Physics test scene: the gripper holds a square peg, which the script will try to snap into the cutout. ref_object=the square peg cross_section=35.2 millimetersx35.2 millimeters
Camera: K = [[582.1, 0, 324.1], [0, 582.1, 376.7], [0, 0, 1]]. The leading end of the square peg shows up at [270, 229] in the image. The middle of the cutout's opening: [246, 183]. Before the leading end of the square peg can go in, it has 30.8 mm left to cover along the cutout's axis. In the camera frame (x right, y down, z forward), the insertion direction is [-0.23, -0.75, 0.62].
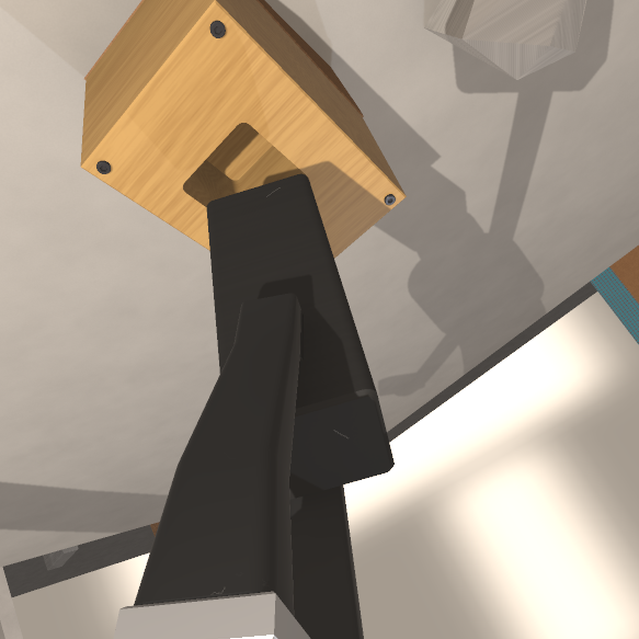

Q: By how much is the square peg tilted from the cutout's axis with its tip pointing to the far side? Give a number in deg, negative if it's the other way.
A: 3
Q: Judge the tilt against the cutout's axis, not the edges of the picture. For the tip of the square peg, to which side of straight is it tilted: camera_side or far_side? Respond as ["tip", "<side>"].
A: ["tip", "far_side"]
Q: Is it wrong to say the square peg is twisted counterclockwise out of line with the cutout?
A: Yes
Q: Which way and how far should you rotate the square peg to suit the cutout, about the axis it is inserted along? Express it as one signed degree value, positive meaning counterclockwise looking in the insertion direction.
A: +29°
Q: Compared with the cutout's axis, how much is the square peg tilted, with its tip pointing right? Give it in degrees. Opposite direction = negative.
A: 2
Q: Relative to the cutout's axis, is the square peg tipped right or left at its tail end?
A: Left
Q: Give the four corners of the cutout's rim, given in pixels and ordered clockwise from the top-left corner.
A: [243, 118], [310, 178], [248, 237], [179, 188]
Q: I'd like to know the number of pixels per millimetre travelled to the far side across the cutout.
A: 2.3
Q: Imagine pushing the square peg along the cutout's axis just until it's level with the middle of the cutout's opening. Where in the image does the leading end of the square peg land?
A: [256, 181]
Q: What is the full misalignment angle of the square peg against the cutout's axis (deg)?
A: 4°
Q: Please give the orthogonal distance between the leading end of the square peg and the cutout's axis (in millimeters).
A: 4.1 mm
